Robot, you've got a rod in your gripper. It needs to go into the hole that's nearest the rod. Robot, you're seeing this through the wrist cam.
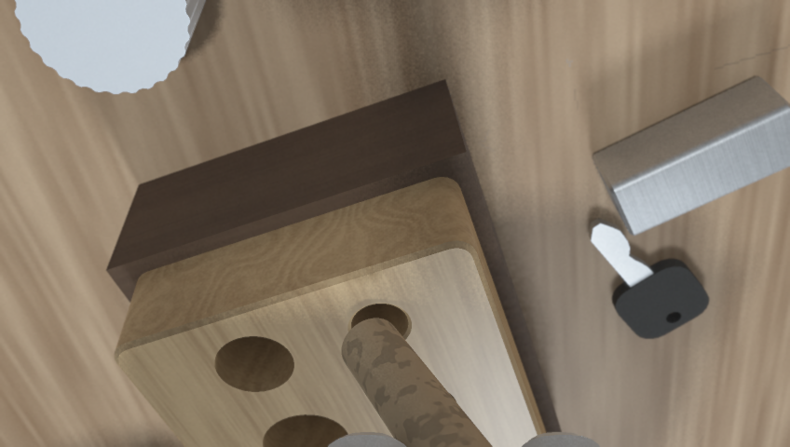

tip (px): x=370, y=345
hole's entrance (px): x=379, y=327
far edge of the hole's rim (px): x=381, y=347
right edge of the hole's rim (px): x=408, y=325
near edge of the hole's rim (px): x=378, y=305
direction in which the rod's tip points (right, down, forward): [-0.40, -0.37, 0.84]
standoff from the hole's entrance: 8.5 mm
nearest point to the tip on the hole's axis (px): x=382, y=363
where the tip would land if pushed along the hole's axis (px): x=367, y=309
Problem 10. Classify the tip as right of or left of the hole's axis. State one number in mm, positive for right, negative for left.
-1.8
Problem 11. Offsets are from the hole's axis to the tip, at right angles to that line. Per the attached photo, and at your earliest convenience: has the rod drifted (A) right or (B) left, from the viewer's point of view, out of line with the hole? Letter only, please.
B
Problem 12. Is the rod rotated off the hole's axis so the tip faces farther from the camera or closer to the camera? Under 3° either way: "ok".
farther
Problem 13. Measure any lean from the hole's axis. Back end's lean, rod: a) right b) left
a
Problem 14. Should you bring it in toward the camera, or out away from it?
Out away from it
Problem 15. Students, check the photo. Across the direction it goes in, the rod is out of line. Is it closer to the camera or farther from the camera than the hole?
Closer
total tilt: 23°
